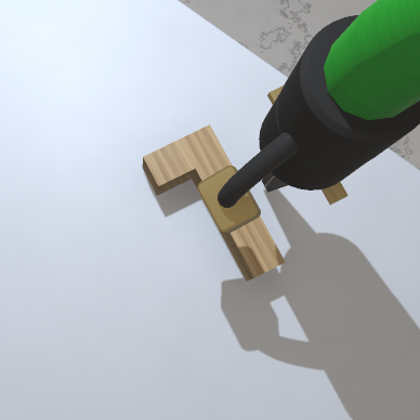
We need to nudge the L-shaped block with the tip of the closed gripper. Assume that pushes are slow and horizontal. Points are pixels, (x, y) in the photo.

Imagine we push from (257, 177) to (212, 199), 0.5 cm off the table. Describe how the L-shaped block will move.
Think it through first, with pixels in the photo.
In the photo, it goes mostly left.
The center of mass is at (215, 196).
The push's line passes through the center of mass.
Pushing left, through the center of mass, slides it with almost no turn.
Answer: It slides along with almost no turn.
